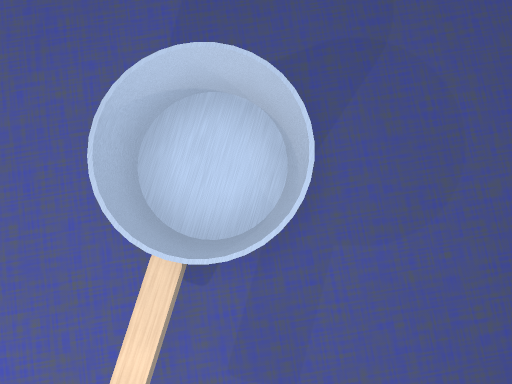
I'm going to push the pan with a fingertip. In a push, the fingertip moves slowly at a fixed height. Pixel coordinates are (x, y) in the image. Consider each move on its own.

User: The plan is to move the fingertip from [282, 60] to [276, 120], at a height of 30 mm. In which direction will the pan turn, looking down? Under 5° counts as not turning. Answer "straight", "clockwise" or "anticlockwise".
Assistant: clockwise

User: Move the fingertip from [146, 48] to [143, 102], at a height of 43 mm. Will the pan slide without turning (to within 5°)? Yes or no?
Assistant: No

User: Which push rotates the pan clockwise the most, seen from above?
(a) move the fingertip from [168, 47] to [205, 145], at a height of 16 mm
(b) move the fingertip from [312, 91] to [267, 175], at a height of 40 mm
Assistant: (b)

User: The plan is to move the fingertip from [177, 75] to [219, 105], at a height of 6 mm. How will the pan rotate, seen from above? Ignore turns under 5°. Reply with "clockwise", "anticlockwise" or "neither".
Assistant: clockwise

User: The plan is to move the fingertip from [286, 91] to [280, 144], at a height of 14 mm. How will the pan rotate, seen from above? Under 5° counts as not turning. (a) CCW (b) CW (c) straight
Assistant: b
